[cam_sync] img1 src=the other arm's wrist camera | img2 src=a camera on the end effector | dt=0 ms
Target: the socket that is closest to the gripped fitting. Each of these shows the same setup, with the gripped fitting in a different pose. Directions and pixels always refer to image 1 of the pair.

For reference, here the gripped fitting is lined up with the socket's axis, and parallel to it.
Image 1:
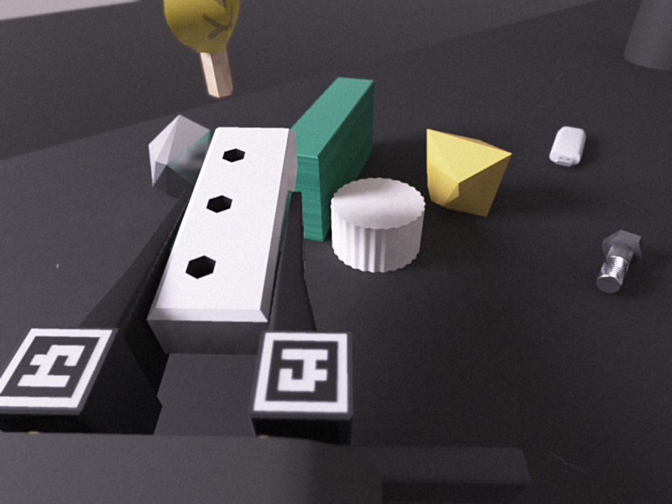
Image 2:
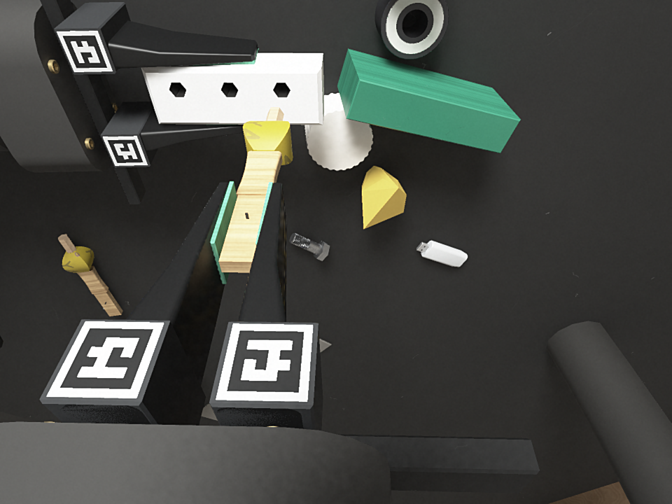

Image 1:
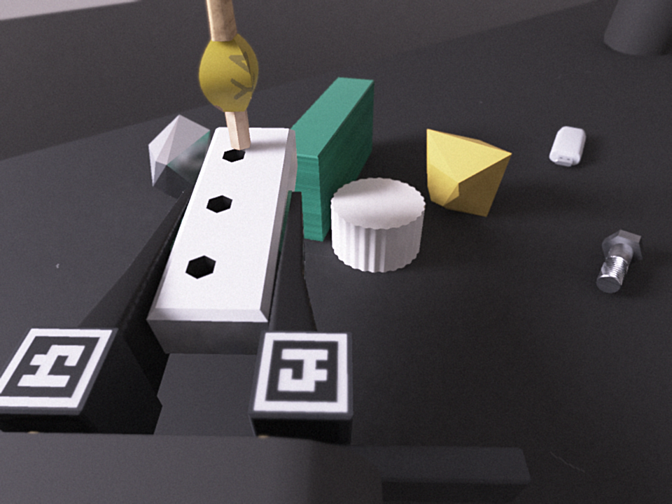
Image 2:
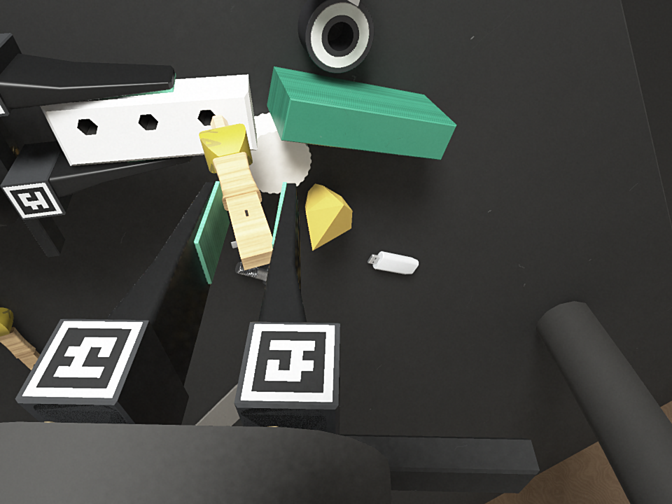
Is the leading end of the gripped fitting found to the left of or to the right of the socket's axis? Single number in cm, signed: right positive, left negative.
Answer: +0.27
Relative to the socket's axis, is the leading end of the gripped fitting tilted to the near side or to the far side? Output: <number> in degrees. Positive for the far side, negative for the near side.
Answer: -10.0
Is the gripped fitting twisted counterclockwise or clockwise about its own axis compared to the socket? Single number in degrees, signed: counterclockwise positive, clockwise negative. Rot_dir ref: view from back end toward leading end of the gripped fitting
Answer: +2.6
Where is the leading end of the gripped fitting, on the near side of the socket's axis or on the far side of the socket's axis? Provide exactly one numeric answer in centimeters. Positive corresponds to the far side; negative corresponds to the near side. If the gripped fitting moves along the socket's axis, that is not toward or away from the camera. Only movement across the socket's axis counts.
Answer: +0.34
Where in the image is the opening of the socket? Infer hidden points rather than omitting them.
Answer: (233, 155)
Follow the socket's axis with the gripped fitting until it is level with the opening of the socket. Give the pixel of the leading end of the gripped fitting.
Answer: (241, 147)

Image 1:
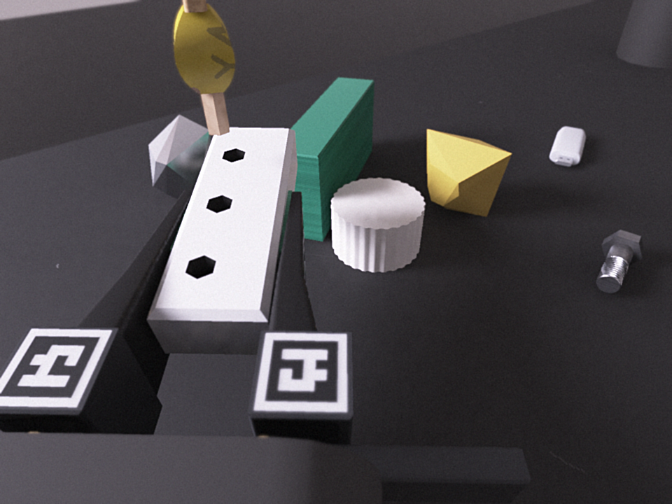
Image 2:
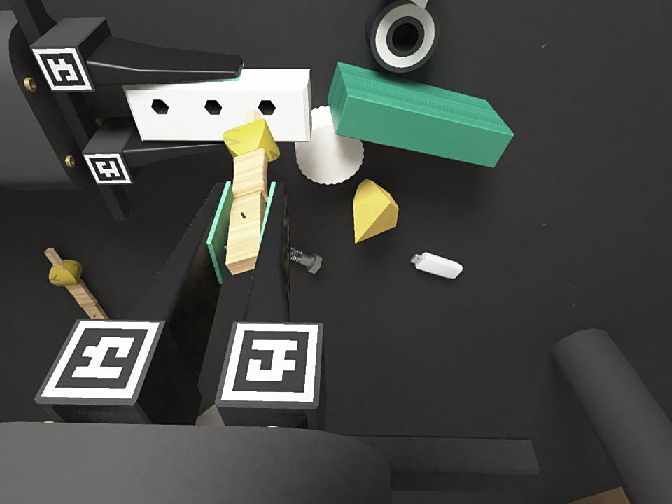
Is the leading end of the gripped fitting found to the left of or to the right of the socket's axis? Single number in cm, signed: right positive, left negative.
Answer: -0.26
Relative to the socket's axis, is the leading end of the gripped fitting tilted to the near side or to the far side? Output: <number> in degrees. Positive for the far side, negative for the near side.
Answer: -7.7
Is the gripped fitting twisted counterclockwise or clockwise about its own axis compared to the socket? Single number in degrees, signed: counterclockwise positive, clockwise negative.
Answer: +16.1
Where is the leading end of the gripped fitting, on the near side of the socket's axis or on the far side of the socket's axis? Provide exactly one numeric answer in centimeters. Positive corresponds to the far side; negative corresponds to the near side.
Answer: -0.30
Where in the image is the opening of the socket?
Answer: (233, 155)
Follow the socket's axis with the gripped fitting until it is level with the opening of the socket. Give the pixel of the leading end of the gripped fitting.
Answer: (226, 162)
